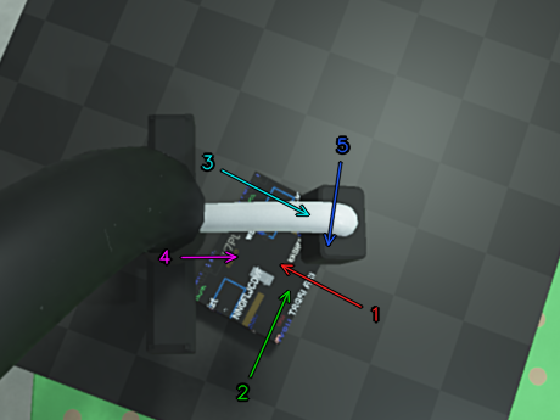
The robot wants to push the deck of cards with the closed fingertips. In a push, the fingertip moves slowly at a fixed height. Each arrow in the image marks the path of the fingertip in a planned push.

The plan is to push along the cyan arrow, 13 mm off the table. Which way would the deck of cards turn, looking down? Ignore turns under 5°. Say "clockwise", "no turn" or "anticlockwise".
clockwise
